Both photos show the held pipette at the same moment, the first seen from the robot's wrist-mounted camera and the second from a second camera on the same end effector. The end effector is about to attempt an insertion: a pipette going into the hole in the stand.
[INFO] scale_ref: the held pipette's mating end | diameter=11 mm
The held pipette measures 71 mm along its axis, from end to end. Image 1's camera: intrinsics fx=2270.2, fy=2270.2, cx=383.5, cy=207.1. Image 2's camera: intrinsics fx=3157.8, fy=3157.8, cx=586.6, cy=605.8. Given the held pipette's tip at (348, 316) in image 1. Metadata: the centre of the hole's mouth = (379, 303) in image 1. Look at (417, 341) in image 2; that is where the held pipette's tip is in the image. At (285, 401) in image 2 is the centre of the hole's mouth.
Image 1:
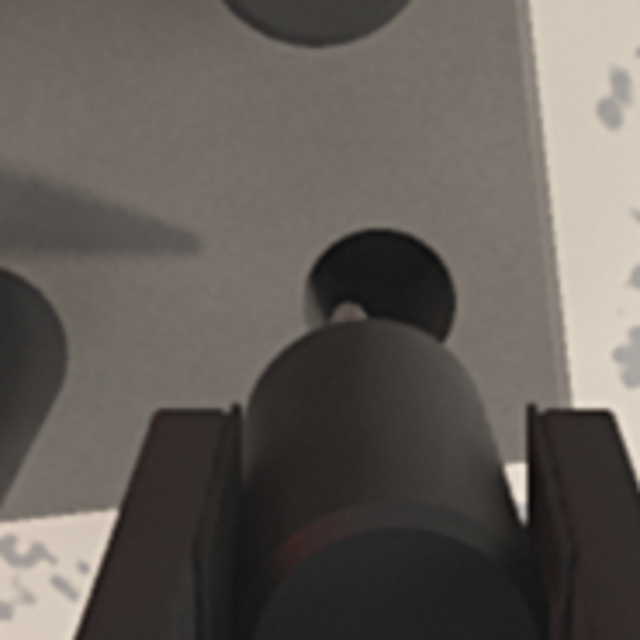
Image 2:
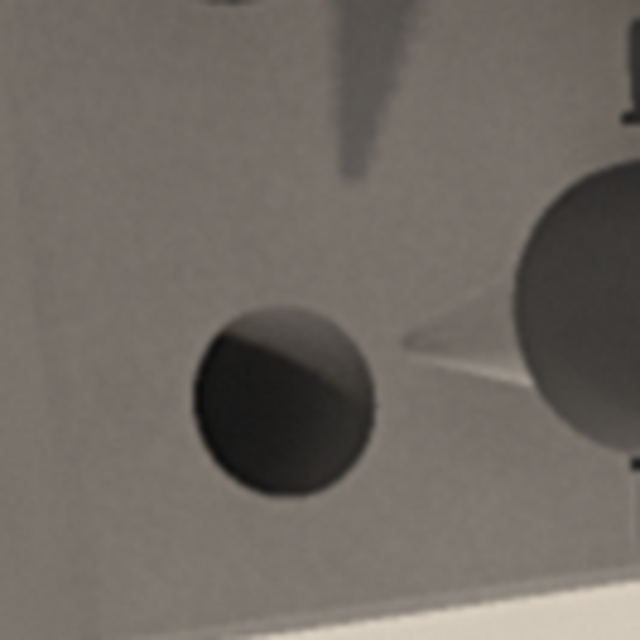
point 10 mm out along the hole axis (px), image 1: (379, 331)
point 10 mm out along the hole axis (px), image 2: (336, 389)
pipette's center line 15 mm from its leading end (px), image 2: (511, 328)
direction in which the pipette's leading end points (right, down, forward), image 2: [-0.42, -0.02, 0.91]
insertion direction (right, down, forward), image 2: [-0.42, 0.03, 0.91]
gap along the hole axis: 17.1 mm
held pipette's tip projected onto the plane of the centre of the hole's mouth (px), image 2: (325, 366)
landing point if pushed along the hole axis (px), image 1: (351, 269)
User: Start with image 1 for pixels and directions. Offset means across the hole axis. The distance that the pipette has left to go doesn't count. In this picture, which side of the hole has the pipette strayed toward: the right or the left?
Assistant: It has strayed toward the left.
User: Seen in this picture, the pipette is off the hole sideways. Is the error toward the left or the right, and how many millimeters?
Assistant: Toward the left, 2.5 mm
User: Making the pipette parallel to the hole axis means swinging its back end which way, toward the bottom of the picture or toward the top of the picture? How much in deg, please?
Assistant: 0°
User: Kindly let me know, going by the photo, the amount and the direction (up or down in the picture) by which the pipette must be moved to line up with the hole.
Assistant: Down, 3.0 mm
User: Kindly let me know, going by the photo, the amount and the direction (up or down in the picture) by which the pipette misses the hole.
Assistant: Up, 3.0 mm
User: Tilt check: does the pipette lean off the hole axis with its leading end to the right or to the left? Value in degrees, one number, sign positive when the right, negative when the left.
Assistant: -3
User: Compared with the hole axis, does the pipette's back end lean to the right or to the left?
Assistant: right
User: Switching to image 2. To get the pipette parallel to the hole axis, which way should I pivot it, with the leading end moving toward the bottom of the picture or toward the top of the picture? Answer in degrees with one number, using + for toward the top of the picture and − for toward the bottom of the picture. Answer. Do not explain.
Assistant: -3
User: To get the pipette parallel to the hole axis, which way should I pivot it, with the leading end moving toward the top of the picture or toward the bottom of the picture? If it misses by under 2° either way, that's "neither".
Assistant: down
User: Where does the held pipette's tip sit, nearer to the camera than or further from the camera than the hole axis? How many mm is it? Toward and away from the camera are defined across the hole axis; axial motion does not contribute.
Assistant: further, 3.5 mm
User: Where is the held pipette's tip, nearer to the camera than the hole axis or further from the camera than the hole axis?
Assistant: further
